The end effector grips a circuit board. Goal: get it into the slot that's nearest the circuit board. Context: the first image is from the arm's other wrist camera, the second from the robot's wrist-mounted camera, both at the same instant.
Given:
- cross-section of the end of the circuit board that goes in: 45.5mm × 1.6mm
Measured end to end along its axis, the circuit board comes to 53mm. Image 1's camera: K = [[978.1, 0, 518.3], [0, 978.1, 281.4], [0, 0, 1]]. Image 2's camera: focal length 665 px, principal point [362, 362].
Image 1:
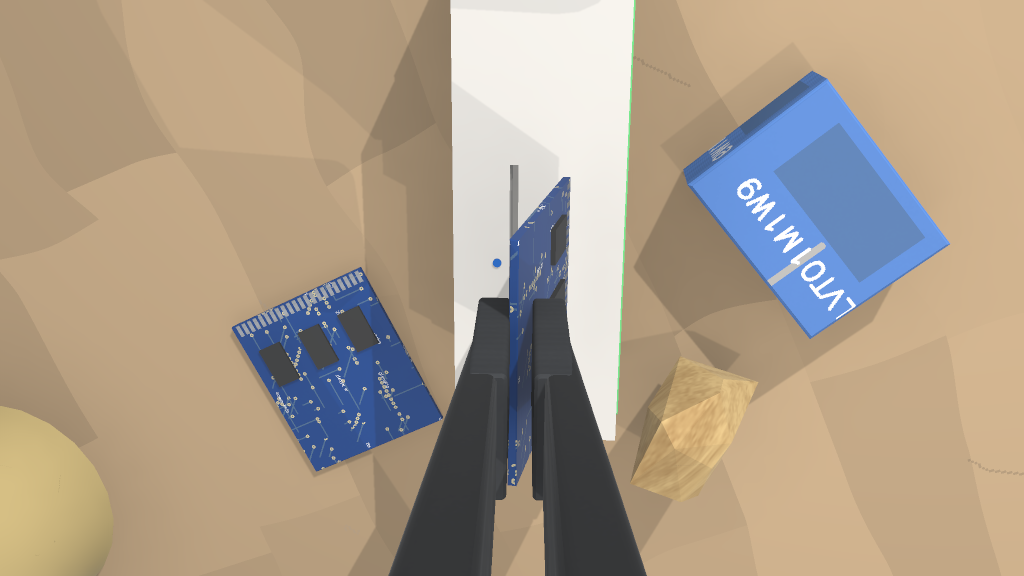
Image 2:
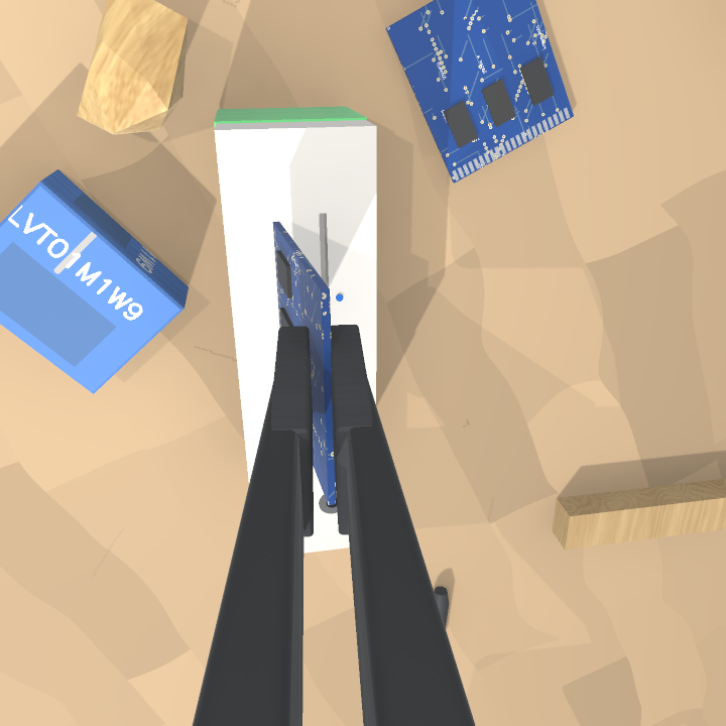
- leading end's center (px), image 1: [564, 277]
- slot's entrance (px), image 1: [513, 263]
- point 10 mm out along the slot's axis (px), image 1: [508, 276]
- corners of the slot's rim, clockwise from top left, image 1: [509, 165], [518, 165], [516, 355], [508, 355]
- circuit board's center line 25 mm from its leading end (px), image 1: [543, 314]
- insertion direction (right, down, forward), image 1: [0.10, -0.30, 0.95]
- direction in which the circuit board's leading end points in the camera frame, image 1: [0.21, -0.30, 0.93]
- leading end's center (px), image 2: [281, 309]
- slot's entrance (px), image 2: [325, 298]
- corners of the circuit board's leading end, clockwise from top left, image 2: [272, 223], [279, 222], [289, 387], [283, 387]
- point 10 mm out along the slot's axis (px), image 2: [330, 311]
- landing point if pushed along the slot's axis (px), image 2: [279, 299]
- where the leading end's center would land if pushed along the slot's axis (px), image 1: [566, 267]
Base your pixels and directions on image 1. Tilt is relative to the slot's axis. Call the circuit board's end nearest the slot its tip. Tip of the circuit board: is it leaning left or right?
Right.
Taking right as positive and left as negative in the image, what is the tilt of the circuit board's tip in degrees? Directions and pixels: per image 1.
6°
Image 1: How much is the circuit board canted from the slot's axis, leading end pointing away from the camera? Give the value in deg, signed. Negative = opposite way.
-2
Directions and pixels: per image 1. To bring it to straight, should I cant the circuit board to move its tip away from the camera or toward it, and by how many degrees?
Tip away from the camera, 2°
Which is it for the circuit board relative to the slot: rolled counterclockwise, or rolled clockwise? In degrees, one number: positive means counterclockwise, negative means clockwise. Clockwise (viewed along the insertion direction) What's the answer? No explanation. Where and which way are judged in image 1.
0
